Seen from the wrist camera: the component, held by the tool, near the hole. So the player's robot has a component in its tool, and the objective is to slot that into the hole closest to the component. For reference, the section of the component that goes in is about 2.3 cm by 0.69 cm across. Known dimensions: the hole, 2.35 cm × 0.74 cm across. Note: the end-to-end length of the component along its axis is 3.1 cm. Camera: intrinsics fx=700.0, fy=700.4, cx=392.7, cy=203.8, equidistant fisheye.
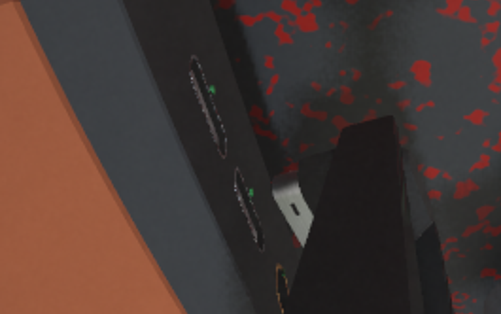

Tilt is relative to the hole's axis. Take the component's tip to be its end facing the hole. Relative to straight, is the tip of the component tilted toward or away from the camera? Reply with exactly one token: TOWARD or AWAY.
AWAY
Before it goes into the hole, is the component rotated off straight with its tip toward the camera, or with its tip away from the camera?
It's rotated with its tip away from the camera.
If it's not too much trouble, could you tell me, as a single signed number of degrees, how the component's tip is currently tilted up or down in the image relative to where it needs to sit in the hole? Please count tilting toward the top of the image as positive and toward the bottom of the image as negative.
-3°
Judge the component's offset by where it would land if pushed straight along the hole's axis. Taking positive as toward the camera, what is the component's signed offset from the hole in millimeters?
+3.0 mm
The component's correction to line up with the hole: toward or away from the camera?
Away
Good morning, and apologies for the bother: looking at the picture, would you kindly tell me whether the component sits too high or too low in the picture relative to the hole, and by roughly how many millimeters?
Too low, by 2.9 mm
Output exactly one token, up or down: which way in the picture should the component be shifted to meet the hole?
up
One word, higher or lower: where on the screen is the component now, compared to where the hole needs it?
lower
